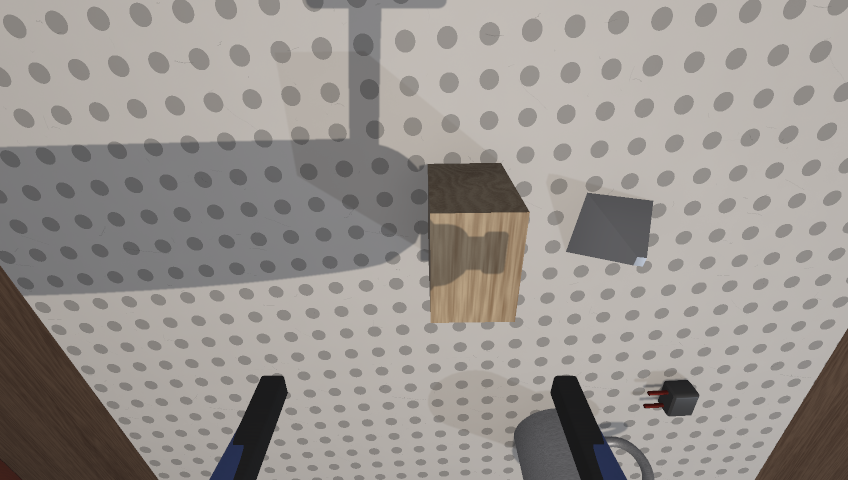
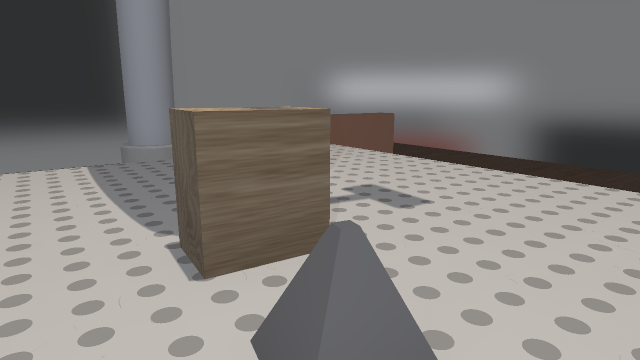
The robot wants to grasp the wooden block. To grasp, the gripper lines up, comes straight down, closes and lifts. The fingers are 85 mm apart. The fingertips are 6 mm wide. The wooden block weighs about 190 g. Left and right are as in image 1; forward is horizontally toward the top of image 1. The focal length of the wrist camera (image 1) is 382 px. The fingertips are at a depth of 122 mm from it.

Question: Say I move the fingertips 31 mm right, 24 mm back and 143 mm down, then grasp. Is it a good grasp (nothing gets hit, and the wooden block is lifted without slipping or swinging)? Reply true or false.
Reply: true

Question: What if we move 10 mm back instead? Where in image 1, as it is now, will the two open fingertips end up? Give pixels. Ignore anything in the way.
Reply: (291, 403) and (546, 403)

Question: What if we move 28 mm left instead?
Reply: (197, 384) and (463, 384)

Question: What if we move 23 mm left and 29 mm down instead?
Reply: (249, 323) and (469, 324)

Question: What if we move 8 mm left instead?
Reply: (261, 384) and (527, 384)
